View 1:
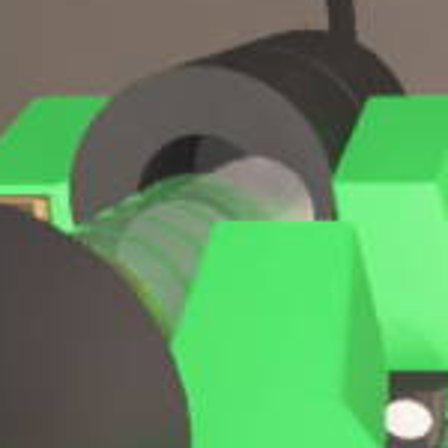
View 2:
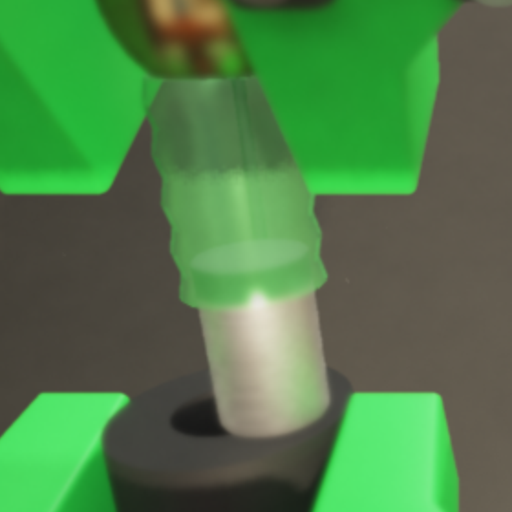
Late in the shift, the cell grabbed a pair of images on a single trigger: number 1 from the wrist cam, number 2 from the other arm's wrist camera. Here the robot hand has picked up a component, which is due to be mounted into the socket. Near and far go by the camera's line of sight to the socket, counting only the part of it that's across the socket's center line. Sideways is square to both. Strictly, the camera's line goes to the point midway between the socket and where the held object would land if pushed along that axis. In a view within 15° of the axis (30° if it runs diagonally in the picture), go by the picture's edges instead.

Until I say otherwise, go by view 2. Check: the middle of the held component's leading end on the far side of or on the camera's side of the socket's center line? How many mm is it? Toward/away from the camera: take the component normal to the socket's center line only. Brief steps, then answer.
View 2: leading end at [276, 412], socket at [233, 408]
View 1: leading end at [257, 212], socket at [201, 198]
Let g be the gap along the axis, d the offset away from view 2's camera, and s the offset to the right in view 2
s ≈ 4.0 mm
In view 2 it looks -1.3 mm out along the axis: 0.9 g + 0.43 d - 0.01 s = -1.3
In view 1 it looks 3.7 mm across the axis (down is positive): -1.0 d + 0.07 s = 3.7
Solving: g = 0.2 mm, d = -3.4 mm
=> 3.4 mm to the camera's side

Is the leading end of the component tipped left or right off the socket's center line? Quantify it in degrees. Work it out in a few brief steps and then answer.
Leading end at [276, 412]
30 mm back along its center line: [228, 120]
If it were straight, that would be at [232, 120]
The difference has a component of 4.6 px left
At about 12.0 px/mm, that's 4.6 / 12.0 = 0.4 mm
Its rear end leans asin(0.4 / 30) = 1° that way, so its leading end points right
=> 1 degree right

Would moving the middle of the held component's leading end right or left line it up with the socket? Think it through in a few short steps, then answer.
Leading end at [276, 412], socket at [233, 408]
Gap along the axis ≈ 0.2 mm
Pushed straight in, it lands at [276, 414]
Its miss has a component of 42.4 px right
Scale that way ≈ 10.64 px/mm
Offset = 42.4 / 10.64 = 4.0 mm
=> left

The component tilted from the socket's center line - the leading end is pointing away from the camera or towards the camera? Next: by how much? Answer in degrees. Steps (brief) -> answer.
Leading end at [276, 412]
30 mm back along its center line: [228, 120]
If it were straight, that would be at [232, 120]
The difference has a component of 0.3 px towards the camera
At about 1.58 px/mm, that's 0.3 / 1.58 = 0.2 mm
Its rear end leans asin(0.2 / 30) = 0° that way
=> 0 degrees
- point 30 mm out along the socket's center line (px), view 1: [38, 296]
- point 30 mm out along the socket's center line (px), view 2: [184, 120]
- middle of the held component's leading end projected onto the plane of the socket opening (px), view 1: [258, 212]

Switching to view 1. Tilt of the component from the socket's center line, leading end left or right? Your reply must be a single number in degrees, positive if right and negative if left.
1

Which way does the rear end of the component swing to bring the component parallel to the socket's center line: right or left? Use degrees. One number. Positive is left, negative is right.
-1
